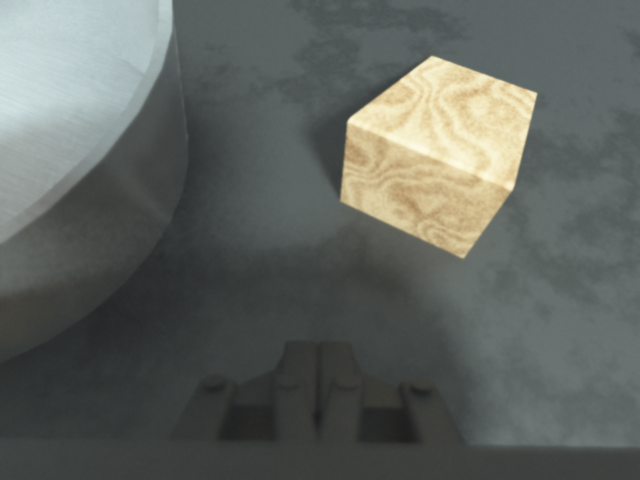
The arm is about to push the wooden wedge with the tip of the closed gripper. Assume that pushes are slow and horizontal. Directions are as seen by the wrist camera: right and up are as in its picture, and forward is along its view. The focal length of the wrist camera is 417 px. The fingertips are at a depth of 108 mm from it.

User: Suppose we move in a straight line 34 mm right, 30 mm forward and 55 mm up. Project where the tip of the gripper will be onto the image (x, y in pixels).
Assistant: (423, 176)

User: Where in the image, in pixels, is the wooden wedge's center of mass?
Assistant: (442, 143)

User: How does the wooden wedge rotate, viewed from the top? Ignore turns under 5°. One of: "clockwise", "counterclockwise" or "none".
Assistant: none

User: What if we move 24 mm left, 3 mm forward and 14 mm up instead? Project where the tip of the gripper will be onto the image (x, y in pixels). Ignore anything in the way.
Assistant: (228, 316)

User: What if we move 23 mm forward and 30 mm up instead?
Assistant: (318, 254)

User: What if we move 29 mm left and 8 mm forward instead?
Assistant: (213, 363)

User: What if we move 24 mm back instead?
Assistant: (317, 410)
